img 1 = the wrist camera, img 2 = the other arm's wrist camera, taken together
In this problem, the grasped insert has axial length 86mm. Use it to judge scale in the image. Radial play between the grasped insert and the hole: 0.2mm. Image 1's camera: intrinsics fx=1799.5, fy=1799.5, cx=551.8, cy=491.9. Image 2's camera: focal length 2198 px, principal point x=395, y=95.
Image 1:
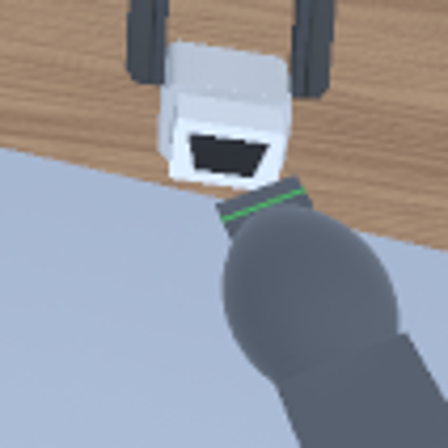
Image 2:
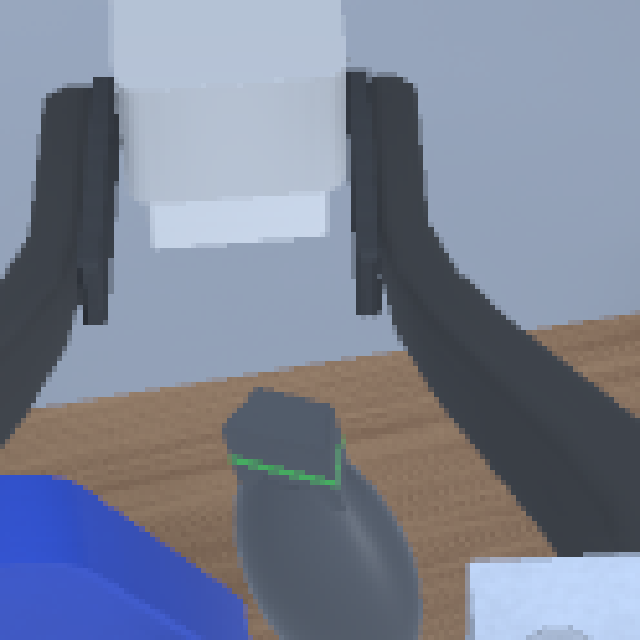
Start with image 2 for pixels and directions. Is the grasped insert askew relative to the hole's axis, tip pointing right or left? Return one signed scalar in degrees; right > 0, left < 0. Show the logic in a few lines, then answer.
Tip at x=283, y=416
30 mm back along its center line: x=332, y=579
If it were straight, that would be at x=287, y=558
The difference has a component of 43.3 px right
At about 9.35 px/mm, that's 43.3 / 9.35 = 4.6 mm
Its back end leans asin(4.6 / 30) = 9° that way, so its tip points left
So: -9

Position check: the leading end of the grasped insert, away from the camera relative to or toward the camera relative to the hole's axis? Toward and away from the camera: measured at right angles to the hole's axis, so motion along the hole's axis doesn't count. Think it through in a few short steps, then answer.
Image 2: tip at x=283, y=416, hole at x=236, y=199
Image 1: tip at x=261, y=206, hole at x=226, y=156
Let g be the gap along the axis, d the offset away from image 2's camera, and s the offset to the right in image 2
s ≈ 3.5 mm
In image 2 it looks 21.3 mm out along the axis: 0.59 g - 0.81 d + 0.01 s = 21.3
In image 1 it looks 6.4 mm out along the axis: 0.45 g + 0.89 d + 0.12 s = 6.4
Solving: g = 26.7 mm, d = -6.8 mm
So: Toward

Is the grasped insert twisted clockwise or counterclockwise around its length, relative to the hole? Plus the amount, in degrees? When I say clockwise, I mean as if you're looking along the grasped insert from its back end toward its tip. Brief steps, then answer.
Across its tip, its midline runs from x=234, y=405 to x=332, y=428
Matched to the hole, that would run from x=230, y=425 to x=336, y=407
So it's rolled about 26° counterclockwise
So: 26° counterclockwise

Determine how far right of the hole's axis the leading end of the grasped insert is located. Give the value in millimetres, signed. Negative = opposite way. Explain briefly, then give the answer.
Tip at x=283, y=416, hole at x=236, y=199
Gap along the axis ≈ 26.9 mm
Pushed straight in, it lands at x=278, y=259
Its miss has a component of 39.4 px right
Scale that way ≈ 11.37 px/mm
Offset = 39.4 / 11.37 = 3.5 mm
So: 3.5

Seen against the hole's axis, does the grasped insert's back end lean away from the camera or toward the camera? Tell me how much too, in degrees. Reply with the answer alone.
6° toward

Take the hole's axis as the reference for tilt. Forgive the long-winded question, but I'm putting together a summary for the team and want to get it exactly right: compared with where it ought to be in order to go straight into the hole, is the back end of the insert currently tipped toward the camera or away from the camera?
Toward

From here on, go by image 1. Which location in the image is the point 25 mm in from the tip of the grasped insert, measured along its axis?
x=302, y=287

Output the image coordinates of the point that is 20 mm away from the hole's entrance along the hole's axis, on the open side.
x=228, y=222

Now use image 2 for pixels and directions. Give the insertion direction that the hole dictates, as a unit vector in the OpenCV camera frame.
[0.02, -0.62, -0.78]

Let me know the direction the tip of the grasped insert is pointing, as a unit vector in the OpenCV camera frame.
[-0.14, -0.68, -0.72]

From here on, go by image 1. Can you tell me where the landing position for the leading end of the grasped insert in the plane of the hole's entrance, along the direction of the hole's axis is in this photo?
x=255, y=116
